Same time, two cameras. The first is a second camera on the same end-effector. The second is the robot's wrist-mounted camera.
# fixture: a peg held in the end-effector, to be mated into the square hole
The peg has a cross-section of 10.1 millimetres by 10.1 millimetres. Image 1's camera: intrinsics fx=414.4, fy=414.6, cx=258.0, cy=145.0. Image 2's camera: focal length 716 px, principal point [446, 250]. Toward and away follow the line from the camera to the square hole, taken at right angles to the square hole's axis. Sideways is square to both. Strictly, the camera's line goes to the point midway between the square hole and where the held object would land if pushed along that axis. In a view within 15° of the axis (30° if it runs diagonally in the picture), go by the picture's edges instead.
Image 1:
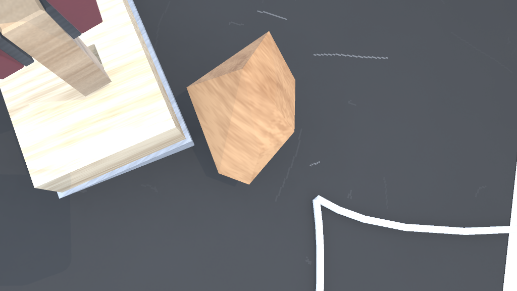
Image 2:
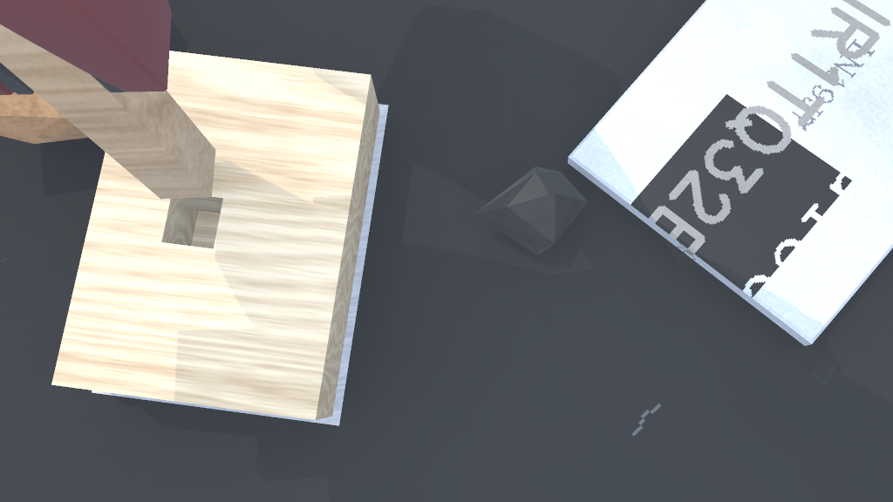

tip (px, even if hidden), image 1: [91, 77]
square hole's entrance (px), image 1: [85, 62]
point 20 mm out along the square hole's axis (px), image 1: [58, 36]
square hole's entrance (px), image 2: [192, 220]
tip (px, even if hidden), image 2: [189, 175]
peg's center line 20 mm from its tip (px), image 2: [143, 128]
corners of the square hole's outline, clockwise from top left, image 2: [172, 191], [223, 198], [213, 248], [161, 242]
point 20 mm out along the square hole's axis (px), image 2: [151, 193]
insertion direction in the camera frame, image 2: [0.01, 0.19, 0.98]
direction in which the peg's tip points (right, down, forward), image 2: [0.05, 0.30, 0.95]
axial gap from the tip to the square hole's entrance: 3.6 mm
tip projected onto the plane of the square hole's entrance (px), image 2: [196, 180]
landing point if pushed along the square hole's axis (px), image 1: [95, 80]

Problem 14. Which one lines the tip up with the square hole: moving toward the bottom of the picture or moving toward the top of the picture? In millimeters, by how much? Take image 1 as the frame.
2.5 mm up

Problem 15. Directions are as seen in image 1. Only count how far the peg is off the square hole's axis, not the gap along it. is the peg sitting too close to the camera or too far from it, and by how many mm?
too close to the camera, 7.8 mm

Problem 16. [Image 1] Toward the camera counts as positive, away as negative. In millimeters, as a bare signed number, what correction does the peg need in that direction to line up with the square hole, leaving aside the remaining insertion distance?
-7.8

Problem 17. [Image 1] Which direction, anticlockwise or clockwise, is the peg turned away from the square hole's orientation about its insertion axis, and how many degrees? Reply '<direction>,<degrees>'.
anticlockwise,9

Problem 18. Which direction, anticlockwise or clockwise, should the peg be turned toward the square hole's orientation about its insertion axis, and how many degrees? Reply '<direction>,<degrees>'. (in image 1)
clockwise,9

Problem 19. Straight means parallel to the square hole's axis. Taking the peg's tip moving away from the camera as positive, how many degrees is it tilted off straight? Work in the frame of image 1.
7°

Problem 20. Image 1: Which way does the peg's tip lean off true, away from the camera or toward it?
Away

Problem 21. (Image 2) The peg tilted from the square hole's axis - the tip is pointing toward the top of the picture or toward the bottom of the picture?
down

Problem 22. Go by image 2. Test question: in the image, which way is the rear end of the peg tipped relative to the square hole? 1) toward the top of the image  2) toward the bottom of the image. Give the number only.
1
